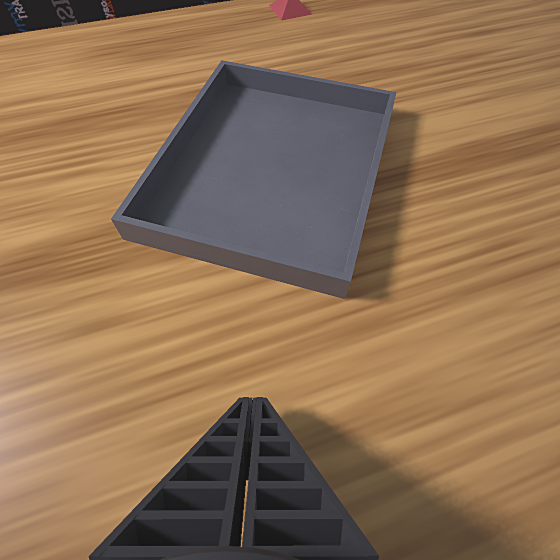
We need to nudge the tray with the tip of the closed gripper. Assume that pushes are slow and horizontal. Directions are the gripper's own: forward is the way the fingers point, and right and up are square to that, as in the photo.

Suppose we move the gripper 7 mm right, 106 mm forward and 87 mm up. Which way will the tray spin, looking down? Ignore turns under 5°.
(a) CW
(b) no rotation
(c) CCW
b
